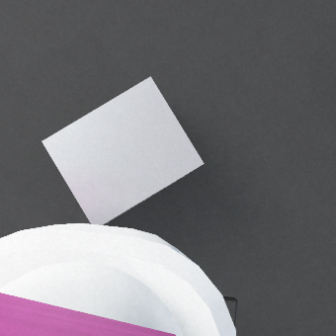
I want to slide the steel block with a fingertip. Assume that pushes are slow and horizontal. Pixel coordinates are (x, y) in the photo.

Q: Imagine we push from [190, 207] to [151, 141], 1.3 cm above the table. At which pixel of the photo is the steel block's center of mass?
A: [123, 157]

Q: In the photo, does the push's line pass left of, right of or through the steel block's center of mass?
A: Right of it

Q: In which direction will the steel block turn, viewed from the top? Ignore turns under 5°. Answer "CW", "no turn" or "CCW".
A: CCW
